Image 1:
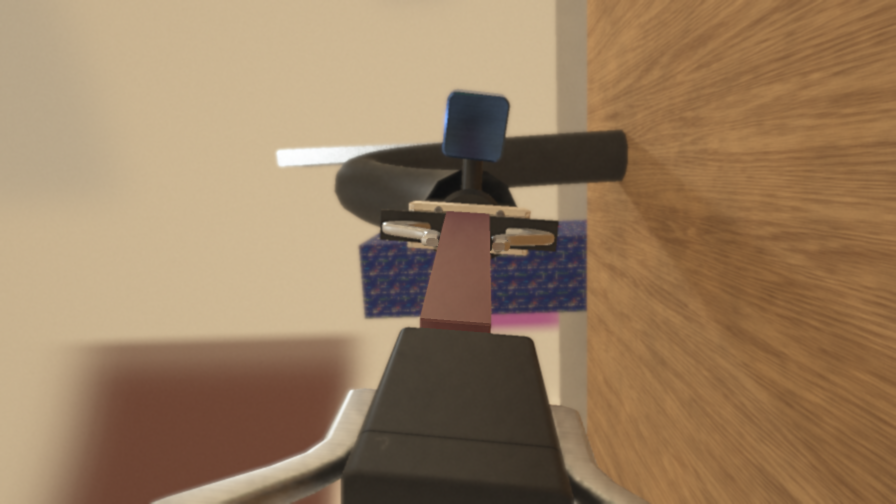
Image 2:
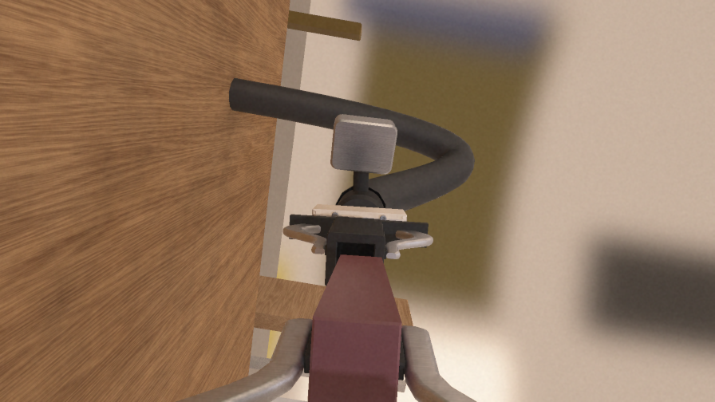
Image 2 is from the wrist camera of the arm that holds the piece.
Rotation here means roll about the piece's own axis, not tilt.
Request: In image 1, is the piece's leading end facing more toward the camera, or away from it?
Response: toward
